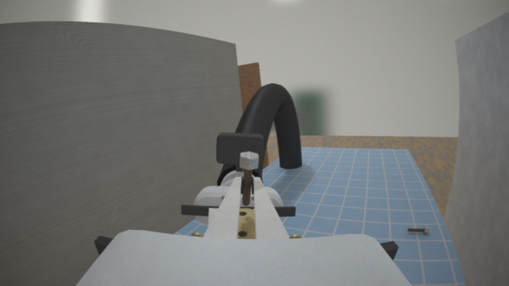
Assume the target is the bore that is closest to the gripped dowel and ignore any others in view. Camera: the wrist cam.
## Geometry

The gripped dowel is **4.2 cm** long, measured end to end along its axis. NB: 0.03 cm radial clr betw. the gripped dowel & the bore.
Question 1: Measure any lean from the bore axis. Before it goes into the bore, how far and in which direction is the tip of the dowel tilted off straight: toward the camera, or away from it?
5° away from the camera
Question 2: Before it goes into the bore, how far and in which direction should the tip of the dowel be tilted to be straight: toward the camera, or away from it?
5° toward the camera
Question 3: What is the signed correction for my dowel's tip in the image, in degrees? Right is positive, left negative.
3°
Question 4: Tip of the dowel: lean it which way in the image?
Right
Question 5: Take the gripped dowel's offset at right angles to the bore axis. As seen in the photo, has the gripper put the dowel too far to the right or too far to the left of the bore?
It has put it too far to the right.
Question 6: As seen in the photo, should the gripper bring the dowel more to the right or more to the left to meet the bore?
It should bring it more to the left.
